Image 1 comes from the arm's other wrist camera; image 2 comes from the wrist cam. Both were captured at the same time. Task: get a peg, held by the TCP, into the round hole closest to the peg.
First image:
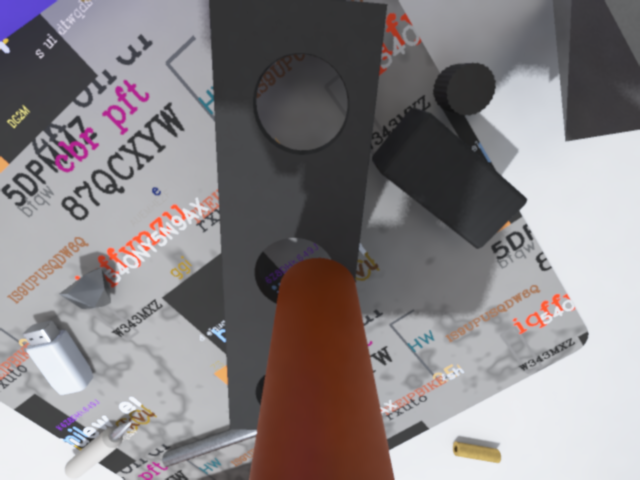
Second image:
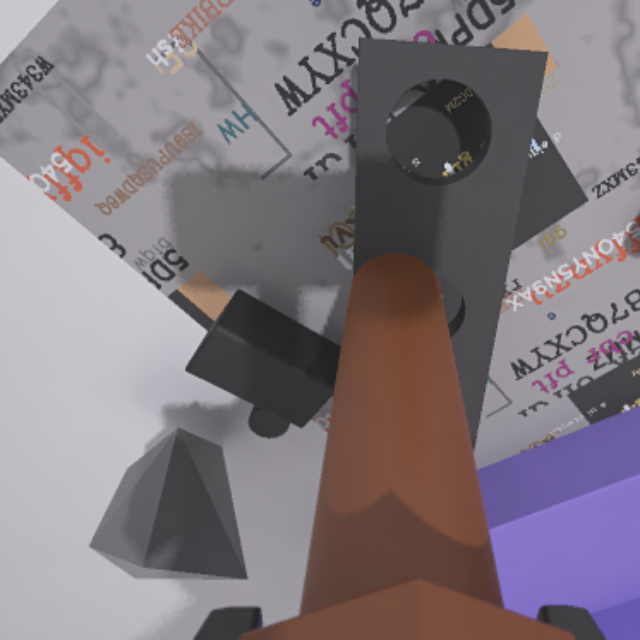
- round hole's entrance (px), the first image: (294,274)
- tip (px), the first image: (317,292)
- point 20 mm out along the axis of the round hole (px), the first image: (291,304)
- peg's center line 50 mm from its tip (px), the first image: (320,395)
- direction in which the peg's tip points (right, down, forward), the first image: [-0.04, -0.40, 0.92]
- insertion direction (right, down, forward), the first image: [-0.04, -0.40, 0.92]
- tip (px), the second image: (395,293)
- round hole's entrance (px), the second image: (421,312)
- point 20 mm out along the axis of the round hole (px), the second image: (425,352)
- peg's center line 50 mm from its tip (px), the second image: (398,414)
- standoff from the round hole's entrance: 0.2 mm
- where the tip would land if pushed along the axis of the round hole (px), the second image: (395,293)
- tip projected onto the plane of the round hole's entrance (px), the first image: (317,291)
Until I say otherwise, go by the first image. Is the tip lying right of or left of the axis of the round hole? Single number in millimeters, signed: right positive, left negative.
9.0
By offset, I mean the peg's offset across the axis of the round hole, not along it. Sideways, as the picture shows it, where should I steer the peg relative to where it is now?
Further left
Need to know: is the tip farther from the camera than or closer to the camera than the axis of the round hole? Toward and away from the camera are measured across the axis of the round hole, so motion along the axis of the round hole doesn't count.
farther
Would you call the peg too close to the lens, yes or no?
No
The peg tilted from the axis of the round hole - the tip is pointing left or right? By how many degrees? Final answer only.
0.0°
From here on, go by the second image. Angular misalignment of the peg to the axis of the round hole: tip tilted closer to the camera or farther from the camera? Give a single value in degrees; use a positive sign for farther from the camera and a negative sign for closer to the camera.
0.0
